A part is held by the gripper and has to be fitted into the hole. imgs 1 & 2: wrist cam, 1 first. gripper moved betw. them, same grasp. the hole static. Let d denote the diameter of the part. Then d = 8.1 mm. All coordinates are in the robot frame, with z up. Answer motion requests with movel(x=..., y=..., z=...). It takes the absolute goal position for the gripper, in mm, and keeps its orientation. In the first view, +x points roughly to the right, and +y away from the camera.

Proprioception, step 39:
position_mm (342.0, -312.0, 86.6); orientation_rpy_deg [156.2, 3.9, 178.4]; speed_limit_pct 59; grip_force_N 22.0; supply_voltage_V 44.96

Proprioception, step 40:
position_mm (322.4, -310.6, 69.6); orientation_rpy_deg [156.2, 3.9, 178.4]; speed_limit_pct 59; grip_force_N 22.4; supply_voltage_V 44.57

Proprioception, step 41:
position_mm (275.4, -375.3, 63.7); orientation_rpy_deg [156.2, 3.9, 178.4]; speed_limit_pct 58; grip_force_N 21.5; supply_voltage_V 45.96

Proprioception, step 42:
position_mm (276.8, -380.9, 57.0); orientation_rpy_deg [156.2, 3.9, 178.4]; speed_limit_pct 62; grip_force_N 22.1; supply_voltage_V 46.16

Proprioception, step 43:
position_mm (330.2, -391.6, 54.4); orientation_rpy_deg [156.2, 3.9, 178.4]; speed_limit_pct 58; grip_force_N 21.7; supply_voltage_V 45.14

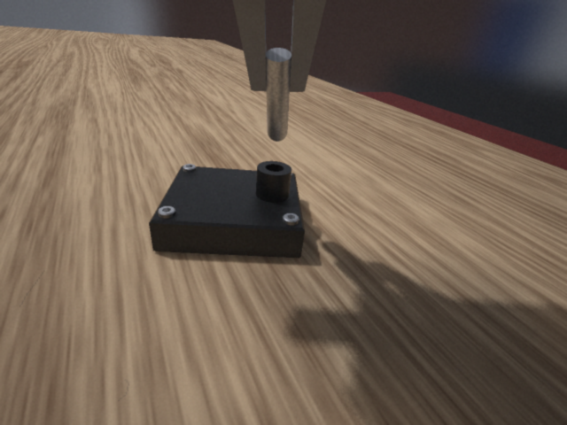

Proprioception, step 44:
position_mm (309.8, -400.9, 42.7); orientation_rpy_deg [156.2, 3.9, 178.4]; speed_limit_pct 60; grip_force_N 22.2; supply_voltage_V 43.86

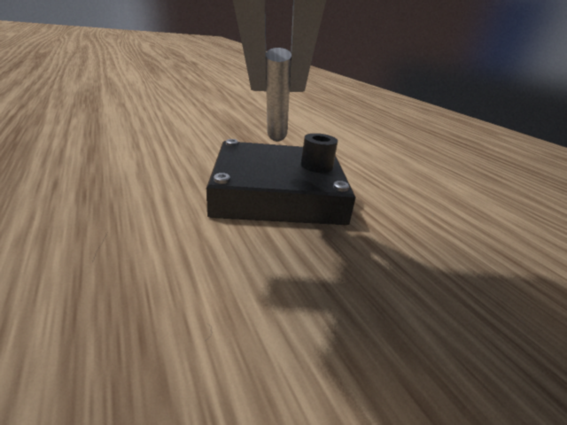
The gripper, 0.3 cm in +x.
movel(x=312.8, y=-400.9, z=42.7)

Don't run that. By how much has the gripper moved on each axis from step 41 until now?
(34.4, -25.6, -21.0)
